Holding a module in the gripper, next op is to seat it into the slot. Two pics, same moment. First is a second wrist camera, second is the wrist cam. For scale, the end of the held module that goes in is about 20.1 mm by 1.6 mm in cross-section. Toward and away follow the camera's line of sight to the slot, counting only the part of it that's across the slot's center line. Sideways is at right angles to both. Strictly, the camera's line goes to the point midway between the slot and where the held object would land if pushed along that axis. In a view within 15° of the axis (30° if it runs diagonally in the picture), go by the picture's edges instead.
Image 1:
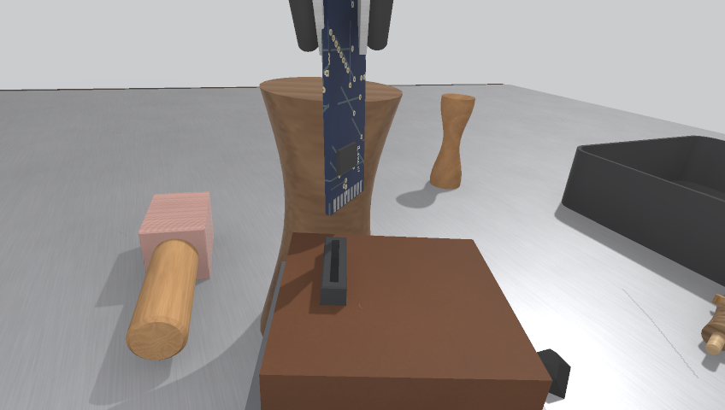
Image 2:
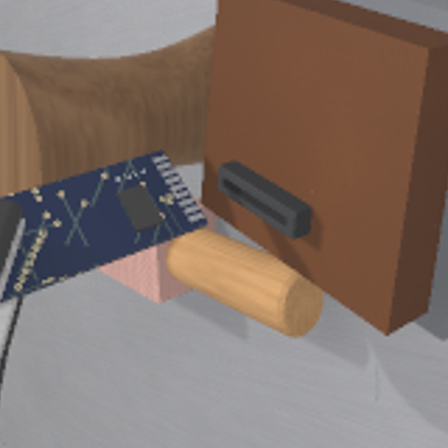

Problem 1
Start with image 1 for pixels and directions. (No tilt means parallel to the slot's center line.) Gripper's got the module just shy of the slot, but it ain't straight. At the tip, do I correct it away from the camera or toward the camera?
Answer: Away

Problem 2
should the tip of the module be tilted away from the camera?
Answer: yes

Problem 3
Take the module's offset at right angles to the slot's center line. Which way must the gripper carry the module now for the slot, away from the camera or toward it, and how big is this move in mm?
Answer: Toward the camera, 9.5 mm.

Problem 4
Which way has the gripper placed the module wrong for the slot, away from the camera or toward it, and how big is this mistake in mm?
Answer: Away from the camera, 9.5 mm.

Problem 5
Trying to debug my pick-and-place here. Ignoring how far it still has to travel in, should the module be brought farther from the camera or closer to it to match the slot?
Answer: Closer

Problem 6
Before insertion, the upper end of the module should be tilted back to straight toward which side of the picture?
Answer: Right

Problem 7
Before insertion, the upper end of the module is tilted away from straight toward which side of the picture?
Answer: Left

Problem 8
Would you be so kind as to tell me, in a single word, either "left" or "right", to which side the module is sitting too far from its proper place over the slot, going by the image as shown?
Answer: right

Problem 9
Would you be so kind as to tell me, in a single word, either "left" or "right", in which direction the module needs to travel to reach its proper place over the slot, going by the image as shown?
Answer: left

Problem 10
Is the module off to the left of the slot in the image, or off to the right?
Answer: It's off to the right.

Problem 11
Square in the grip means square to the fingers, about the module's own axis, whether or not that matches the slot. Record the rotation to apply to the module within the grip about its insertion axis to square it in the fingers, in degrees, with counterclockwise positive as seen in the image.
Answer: +27°

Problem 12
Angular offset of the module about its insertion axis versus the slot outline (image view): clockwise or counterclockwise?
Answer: clockwise

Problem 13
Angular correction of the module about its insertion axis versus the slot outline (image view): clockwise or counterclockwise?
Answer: counterclockwise
